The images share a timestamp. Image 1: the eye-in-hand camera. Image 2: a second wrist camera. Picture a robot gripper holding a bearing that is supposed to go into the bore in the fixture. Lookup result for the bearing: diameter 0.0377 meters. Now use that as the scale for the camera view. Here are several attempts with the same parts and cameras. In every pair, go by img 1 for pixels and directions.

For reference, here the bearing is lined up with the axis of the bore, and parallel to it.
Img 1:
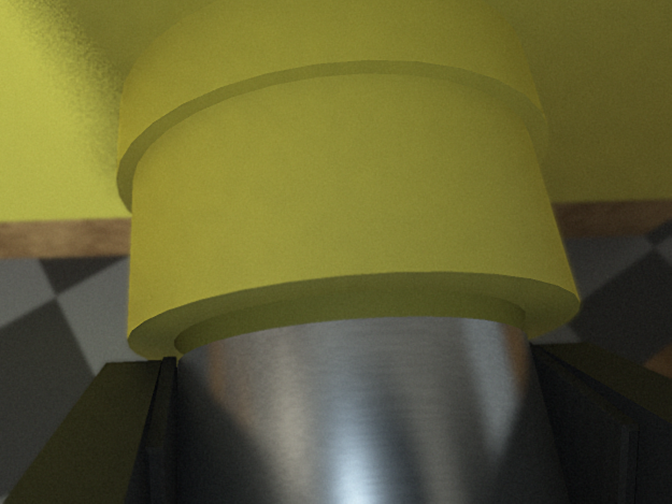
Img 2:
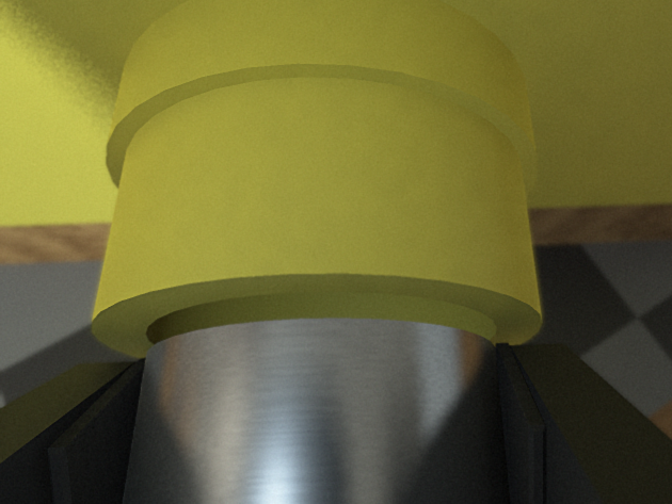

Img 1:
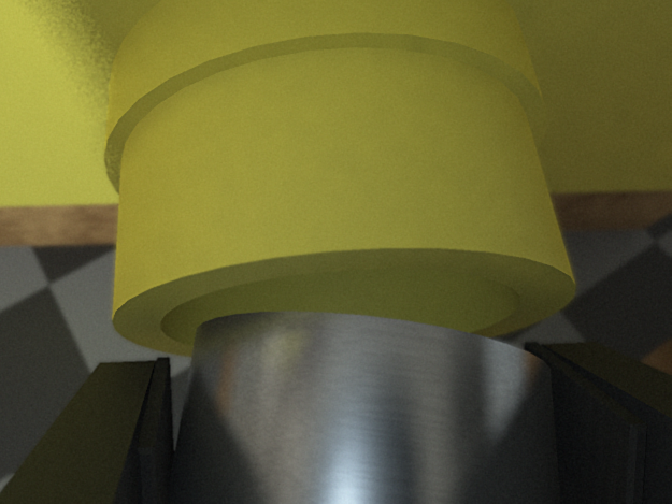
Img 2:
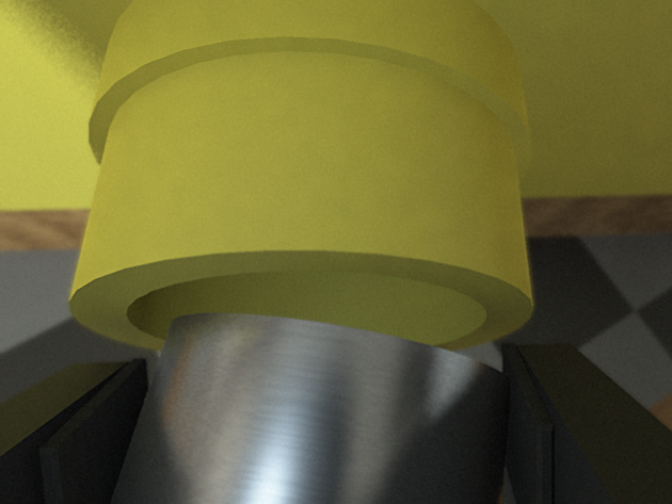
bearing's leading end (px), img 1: (361, 359)
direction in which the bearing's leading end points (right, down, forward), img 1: [0.15, -0.89, 0.44]

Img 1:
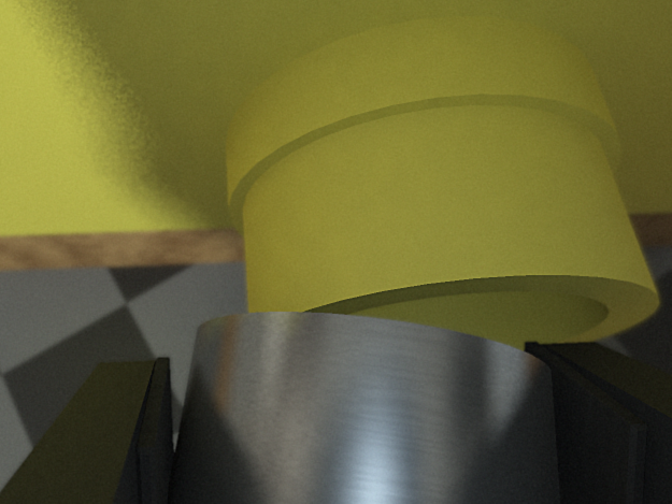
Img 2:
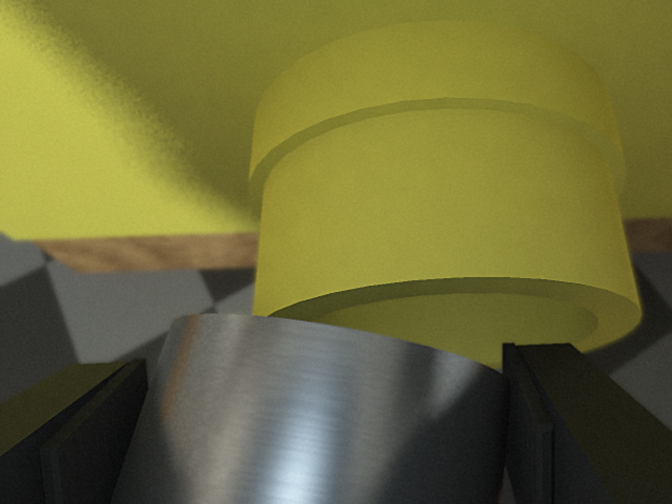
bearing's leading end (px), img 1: (362, 359)
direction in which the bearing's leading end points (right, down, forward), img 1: [0.15, -0.89, 0.43]

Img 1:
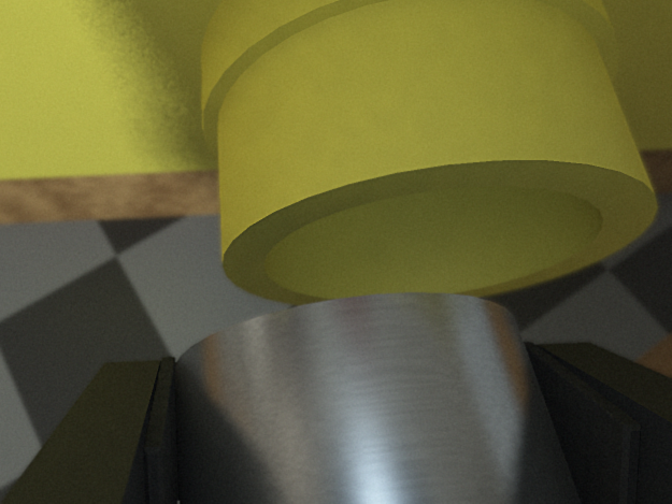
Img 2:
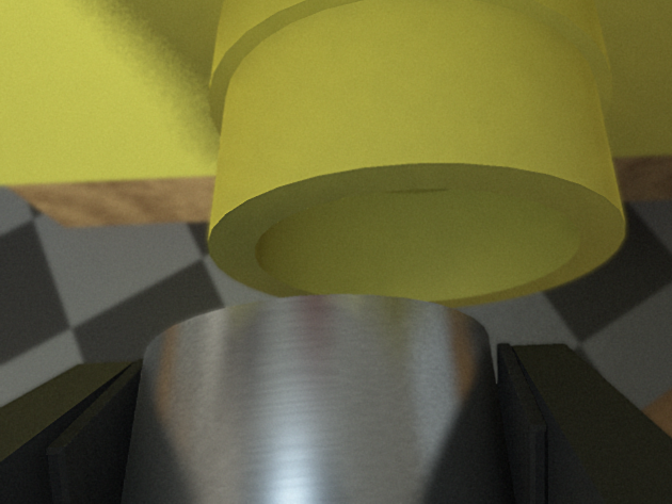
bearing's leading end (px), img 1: (341, 358)
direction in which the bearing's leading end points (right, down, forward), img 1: [-0.10, -0.83, 0.54]

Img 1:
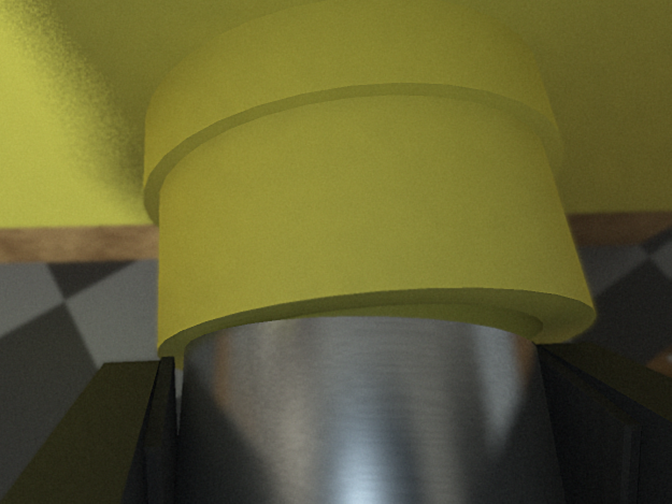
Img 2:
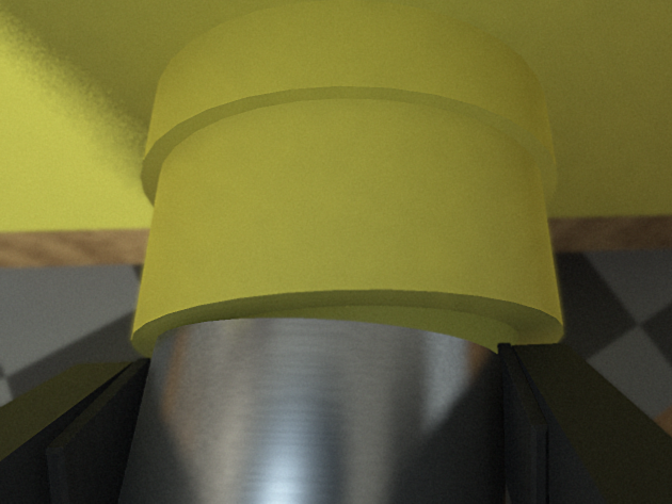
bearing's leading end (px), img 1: (352, 358)
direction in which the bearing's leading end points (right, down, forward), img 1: [0.03, -0.89, 0.46]
